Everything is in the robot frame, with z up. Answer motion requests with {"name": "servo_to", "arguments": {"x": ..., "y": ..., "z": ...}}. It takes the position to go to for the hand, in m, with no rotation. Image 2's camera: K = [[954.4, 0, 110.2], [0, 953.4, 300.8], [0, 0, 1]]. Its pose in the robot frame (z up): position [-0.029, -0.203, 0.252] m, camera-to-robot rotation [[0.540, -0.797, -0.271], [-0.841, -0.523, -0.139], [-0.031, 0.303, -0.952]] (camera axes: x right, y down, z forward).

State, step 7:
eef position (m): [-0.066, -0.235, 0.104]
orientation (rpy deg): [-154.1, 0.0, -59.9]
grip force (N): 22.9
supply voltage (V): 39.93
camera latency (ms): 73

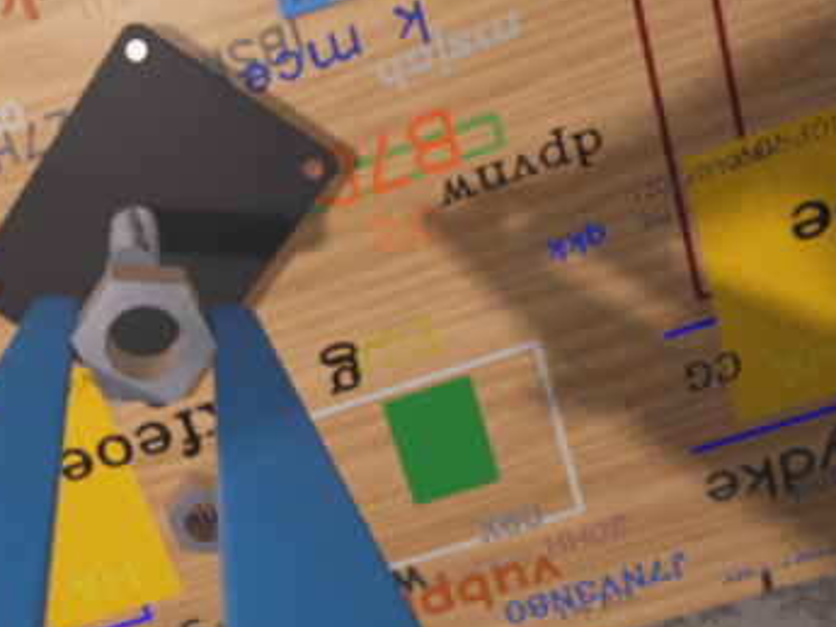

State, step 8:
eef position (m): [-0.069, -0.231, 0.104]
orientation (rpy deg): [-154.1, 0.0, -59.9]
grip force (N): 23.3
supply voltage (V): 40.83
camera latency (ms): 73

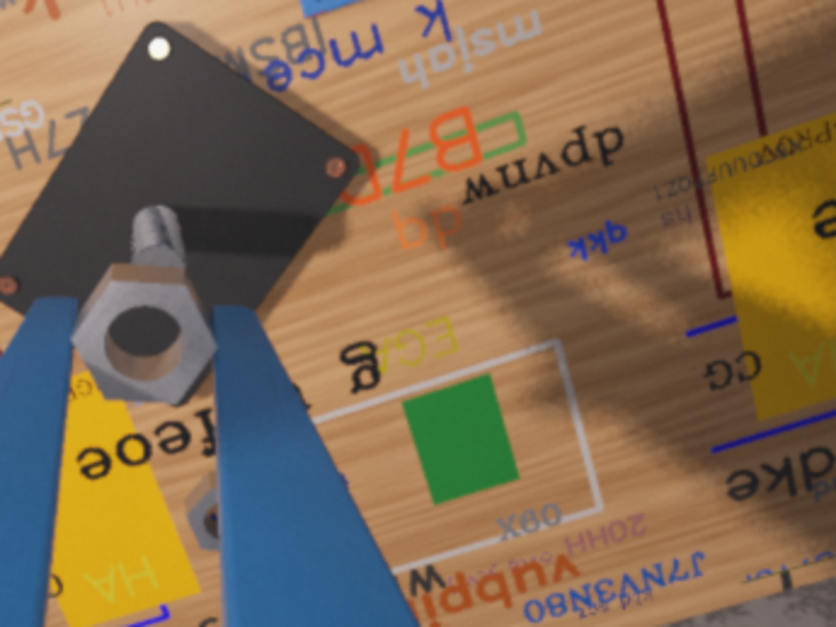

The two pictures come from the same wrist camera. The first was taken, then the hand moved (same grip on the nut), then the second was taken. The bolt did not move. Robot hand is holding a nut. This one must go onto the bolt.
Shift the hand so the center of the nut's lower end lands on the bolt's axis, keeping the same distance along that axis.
{"name": "servo_to", "arguments": {"x": -0.071, "y": -0.236, "z": 0.104}}
